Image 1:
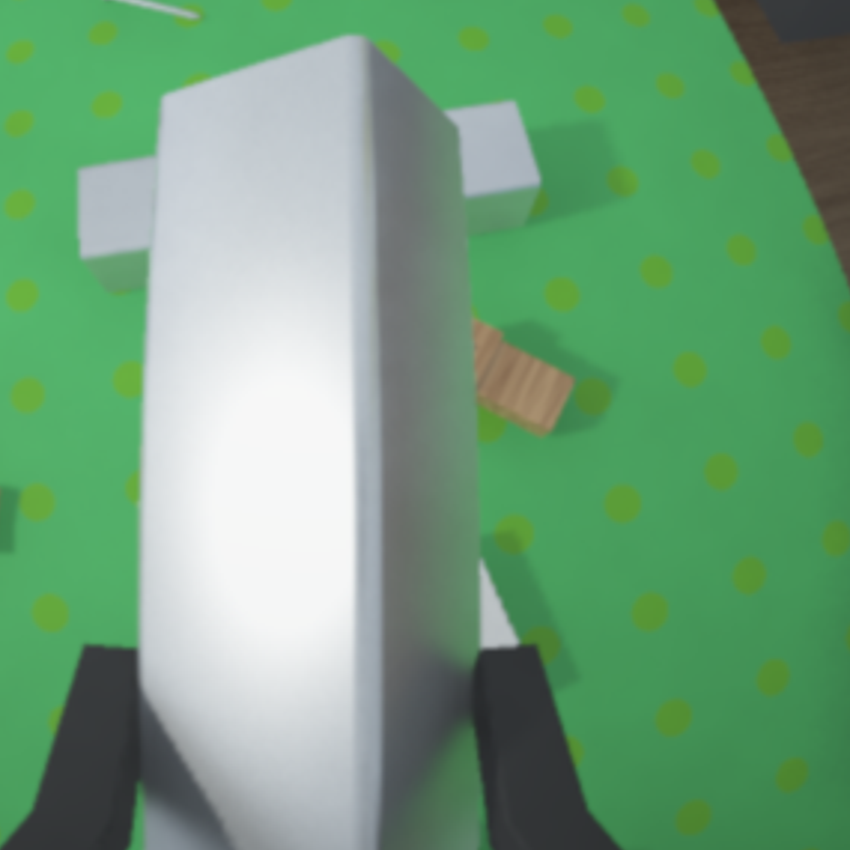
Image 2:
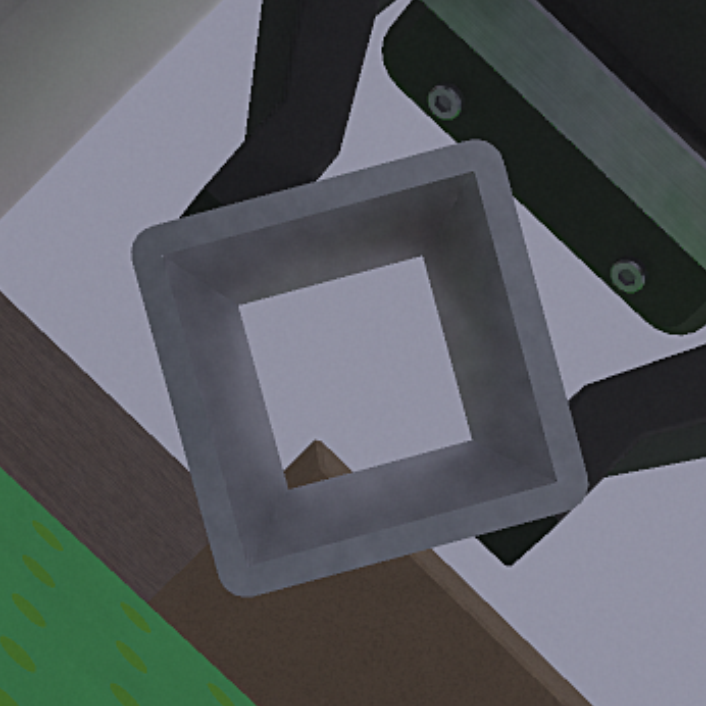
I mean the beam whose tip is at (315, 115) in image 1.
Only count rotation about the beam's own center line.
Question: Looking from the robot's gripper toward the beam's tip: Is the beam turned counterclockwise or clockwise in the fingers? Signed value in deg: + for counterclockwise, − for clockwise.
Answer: 32
